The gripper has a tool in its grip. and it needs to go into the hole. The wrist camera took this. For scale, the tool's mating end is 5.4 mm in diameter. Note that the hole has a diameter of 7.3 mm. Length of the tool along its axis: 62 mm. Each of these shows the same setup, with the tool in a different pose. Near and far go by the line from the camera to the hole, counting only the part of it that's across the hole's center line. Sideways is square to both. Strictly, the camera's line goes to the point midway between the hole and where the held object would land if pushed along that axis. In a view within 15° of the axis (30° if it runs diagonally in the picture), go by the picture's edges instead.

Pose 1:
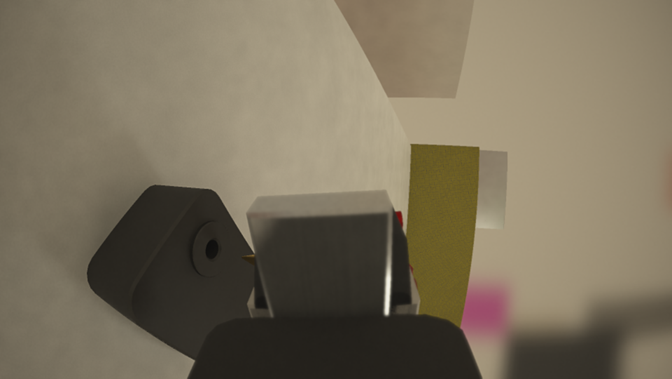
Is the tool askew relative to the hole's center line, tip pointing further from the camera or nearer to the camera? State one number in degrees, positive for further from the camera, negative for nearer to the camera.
0
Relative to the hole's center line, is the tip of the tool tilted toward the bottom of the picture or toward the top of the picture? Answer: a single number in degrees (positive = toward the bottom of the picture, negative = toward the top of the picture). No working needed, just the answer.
0
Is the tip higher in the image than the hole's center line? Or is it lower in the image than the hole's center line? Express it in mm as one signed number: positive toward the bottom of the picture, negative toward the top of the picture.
0.3
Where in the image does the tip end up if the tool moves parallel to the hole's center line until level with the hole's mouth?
(226, 253)
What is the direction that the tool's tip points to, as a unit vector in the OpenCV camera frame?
[-0.95, -0.06, 0.32]

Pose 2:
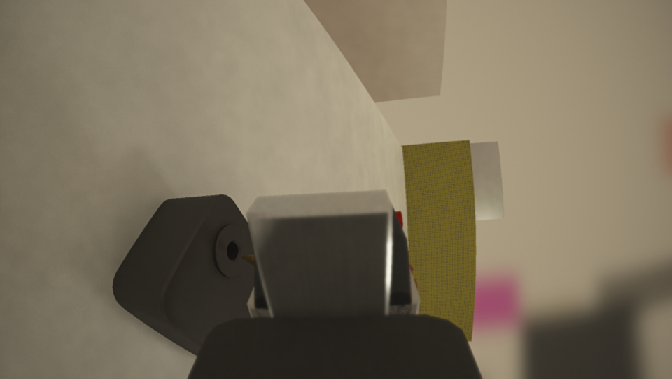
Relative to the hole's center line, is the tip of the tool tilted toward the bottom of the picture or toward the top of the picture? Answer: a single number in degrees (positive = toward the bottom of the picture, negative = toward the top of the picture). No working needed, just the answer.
-7
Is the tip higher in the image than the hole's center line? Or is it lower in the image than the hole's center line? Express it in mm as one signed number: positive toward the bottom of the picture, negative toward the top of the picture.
2.2
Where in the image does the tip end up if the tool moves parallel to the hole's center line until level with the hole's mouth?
(232, 256)
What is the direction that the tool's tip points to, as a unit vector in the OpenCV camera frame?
[-0.95, -0.06, 0.32]

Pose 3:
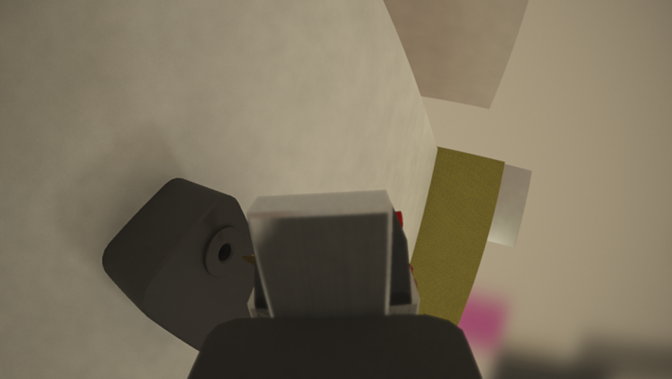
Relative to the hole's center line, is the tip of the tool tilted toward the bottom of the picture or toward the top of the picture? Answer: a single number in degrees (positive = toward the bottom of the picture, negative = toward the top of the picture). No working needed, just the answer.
11
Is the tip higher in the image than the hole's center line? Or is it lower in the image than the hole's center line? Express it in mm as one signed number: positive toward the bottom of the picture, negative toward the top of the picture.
-1.3
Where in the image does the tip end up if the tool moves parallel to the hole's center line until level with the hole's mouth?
(228, 250)
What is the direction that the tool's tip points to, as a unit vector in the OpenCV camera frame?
[-0.95, -0.06, 0.32]

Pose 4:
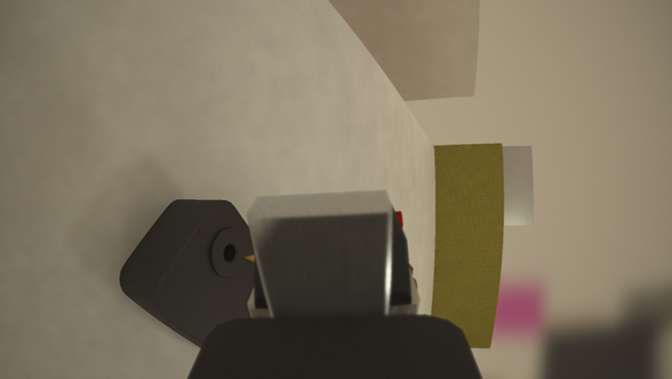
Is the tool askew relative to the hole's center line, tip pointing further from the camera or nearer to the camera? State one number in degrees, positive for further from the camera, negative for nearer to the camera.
-7
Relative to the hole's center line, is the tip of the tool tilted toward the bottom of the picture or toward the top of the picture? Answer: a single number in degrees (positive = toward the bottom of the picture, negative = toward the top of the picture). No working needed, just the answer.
-2
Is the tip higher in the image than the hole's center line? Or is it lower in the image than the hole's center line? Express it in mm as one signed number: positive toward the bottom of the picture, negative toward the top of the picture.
0.8
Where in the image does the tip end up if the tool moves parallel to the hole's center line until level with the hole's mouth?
(221, 253)
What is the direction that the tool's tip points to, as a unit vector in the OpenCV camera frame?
[-0.95, -0.06, 0.32]

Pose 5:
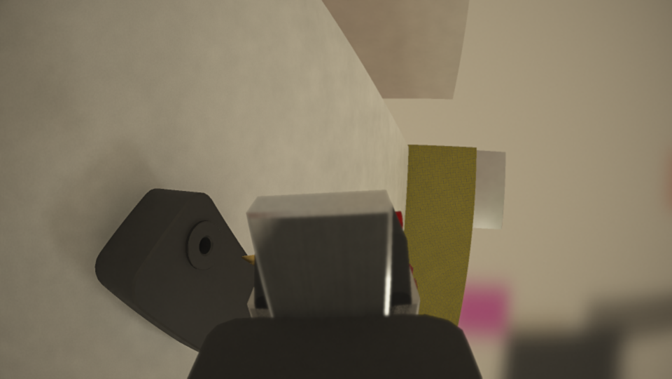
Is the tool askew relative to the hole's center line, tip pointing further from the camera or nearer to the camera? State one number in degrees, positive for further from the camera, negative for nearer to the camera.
0
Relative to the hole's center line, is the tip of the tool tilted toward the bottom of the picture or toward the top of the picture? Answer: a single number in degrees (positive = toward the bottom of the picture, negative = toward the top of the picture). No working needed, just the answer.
0
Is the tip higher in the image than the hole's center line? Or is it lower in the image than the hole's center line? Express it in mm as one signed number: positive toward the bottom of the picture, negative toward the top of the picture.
1.2
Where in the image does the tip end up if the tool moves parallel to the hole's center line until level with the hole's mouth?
(203, 248)
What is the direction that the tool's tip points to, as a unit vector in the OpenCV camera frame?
[-0.95, -0.06, 0.32]

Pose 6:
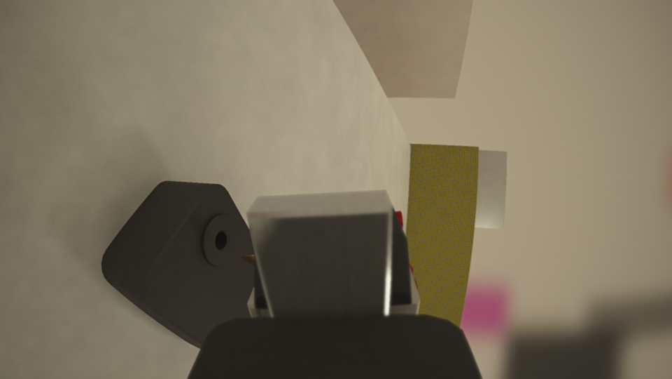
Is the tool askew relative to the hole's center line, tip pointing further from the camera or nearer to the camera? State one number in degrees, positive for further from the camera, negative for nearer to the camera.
0
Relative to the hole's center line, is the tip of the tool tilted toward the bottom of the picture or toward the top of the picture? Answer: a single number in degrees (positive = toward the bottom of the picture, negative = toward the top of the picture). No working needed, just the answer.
0
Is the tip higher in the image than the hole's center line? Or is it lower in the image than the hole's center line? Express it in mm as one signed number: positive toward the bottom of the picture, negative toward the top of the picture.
4.7
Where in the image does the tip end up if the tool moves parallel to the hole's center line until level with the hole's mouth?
(221, 252)
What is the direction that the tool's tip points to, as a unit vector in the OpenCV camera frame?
[-0.95, -0.06, 0.32]
